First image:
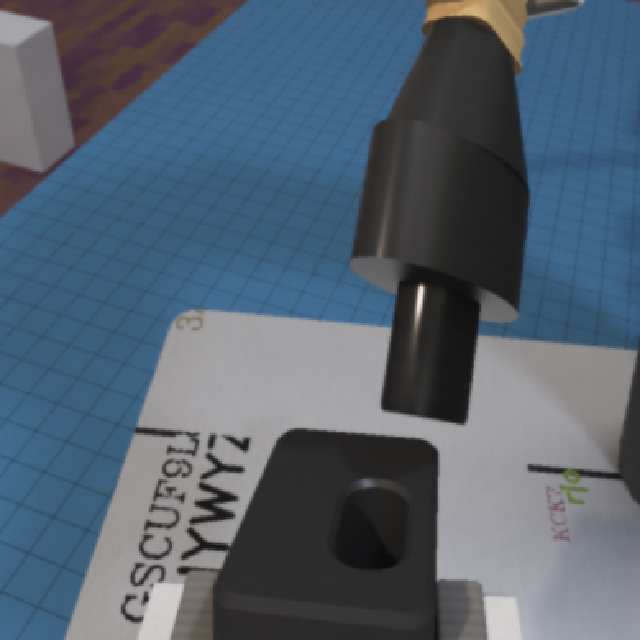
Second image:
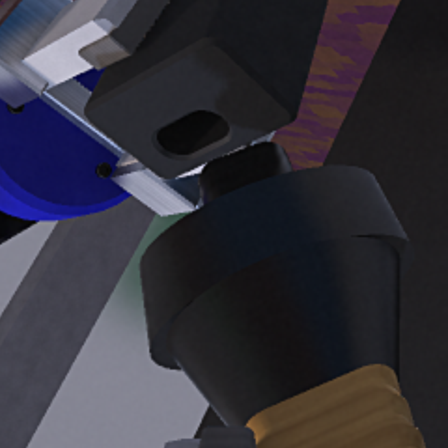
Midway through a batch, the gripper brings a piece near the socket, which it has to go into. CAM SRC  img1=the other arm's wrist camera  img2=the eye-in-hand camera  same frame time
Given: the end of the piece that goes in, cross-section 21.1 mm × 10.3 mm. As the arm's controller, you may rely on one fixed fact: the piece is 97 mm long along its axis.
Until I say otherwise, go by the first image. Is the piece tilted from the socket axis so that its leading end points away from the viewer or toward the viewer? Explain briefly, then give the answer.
If it were straight, the piece would be seen about 63° from end-on
It's seen about 91° from end-on
Its back end leans 91 - 63 = 28° away from the viewer, so its leading end points toward the viewer
Answer: Toward
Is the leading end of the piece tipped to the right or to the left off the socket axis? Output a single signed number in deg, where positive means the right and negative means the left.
-6
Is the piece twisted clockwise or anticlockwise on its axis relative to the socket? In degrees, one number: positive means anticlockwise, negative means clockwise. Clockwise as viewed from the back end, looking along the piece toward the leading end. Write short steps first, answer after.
Across its leading end, its midline runs from (399, 414) to (450, 422)
Matched to the socket, that would run from (395, 413) to (453, 423)
So it's rolled about 27° clockwise
Answer: -27
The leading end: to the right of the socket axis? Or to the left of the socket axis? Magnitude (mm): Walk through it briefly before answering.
Leading end at (424, 418), socket at (372, 520)
Gap along the axis ≈ 10.5 mm
Pushed straight in, it lands at (421, 474)
Its miss has a component of 47.4 px to the right
Scale that way ≈ 6.1 px/mm
Offset = 47.4 / 6.1 = 7.8 mm
Answer: Right, 7.8 mm
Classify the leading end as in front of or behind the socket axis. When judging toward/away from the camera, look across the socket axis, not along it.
Behind
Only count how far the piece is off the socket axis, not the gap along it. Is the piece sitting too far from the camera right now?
Yes
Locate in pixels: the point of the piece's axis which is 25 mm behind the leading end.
(443, 275)
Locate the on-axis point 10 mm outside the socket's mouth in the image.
(374, 461)
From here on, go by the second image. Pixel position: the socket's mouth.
(191, 136)
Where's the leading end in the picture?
(242, 167)
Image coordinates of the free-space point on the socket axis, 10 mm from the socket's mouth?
(178, 167)
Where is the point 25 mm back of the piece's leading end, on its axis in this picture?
(265, 236)
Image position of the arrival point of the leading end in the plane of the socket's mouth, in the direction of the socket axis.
(253, 133)
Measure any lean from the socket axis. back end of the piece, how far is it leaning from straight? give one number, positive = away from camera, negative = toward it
-22°
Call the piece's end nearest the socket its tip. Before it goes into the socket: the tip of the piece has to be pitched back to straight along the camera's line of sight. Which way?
Toward the lens
